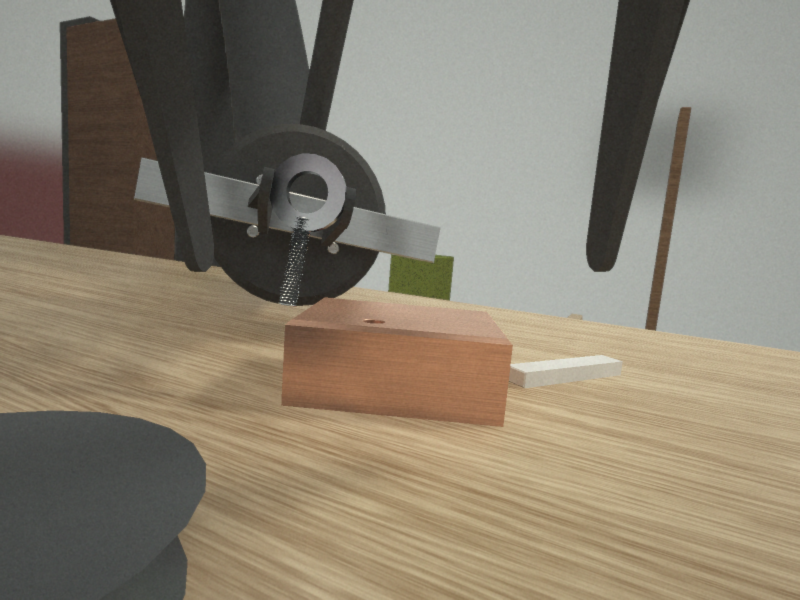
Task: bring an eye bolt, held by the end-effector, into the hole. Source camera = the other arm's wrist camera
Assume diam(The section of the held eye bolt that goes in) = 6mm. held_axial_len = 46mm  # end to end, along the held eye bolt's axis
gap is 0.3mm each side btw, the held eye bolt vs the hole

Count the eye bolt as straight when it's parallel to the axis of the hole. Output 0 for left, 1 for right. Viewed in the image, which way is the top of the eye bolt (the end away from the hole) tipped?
1
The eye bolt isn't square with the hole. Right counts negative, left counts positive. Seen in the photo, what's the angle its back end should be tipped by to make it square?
7°
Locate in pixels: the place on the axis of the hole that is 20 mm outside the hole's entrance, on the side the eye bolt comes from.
(378, 255)
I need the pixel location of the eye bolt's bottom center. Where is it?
(287, 305)
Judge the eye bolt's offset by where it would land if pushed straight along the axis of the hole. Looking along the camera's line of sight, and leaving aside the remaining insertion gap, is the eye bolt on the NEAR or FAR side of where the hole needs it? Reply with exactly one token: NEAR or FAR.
FAR
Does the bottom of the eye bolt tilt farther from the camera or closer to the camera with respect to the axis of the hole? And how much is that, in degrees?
6 degrees closer
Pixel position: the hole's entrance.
(373, 321)
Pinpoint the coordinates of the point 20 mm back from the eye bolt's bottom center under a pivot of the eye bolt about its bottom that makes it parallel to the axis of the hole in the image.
(290, 239)
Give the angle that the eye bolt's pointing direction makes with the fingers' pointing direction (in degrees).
90
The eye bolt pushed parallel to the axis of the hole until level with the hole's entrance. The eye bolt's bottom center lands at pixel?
(287, 313)
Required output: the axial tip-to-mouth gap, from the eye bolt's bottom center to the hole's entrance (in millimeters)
2.6
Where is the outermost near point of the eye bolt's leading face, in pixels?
(286, 305)
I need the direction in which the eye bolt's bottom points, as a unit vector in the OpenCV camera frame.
[-0.19, 0.98, 0.03]
